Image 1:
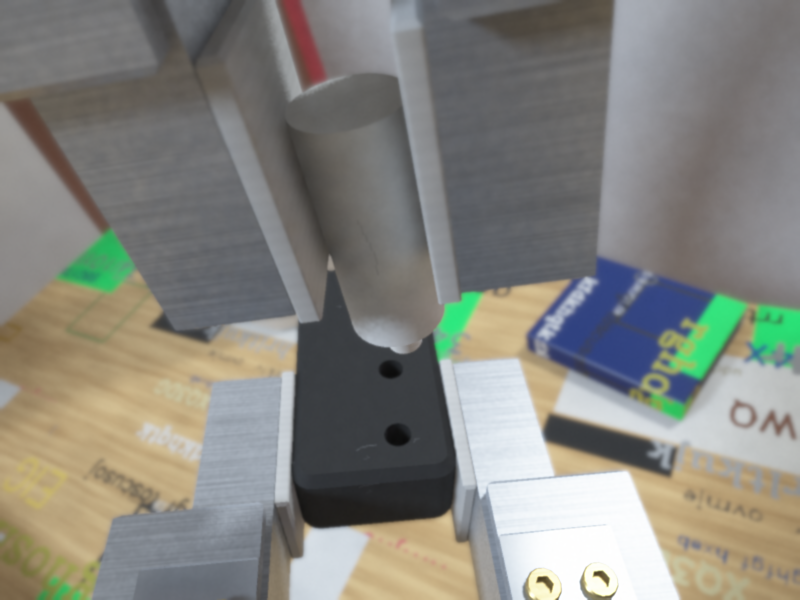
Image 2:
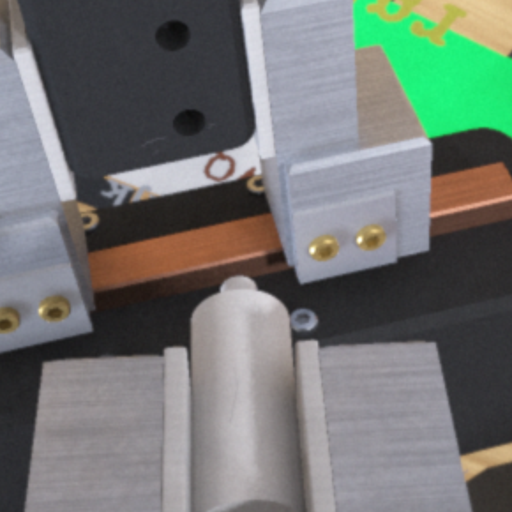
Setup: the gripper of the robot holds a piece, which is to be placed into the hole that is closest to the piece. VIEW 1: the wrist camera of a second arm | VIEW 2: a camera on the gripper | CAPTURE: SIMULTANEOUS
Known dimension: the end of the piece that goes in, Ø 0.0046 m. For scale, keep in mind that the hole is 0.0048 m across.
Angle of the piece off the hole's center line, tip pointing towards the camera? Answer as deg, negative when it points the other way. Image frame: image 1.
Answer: -1
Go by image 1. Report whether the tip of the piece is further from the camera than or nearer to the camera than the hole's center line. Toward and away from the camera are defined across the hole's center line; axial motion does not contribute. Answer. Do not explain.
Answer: Nearer
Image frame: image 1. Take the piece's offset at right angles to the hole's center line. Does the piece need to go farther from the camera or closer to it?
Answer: Farther from the camera, by 5.0 mm.
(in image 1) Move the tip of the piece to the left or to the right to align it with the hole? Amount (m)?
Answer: 0.0014 m left
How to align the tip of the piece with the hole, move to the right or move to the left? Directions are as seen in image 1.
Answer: Left
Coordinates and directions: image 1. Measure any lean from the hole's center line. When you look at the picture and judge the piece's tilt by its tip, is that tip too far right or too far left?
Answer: The tip is too far right.
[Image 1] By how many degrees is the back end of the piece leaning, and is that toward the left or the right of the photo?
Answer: 9°, toward the left.
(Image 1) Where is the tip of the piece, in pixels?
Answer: [405, 341]
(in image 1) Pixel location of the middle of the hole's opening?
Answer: [397, 434]
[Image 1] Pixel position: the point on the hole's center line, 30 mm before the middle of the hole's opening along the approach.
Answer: [395, 312]
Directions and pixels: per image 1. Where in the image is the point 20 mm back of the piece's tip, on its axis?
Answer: [376, 224]
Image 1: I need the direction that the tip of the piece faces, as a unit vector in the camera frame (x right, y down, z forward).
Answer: [0.17, 0.71, 0.68]
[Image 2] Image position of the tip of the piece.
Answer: [238, 288]
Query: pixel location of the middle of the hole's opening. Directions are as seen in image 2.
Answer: [189, 122]
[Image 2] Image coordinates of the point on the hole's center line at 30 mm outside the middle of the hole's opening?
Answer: [227, 266]
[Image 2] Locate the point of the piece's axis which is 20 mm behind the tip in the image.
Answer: [244, 415]
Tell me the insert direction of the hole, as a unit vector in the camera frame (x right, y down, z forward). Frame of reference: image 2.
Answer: [-0.23, -0.67, 0.70]
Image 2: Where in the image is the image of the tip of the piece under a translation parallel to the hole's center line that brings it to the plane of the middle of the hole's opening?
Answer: [200, 148]
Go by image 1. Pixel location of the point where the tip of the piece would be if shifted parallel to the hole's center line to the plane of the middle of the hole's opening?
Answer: [406, 459]
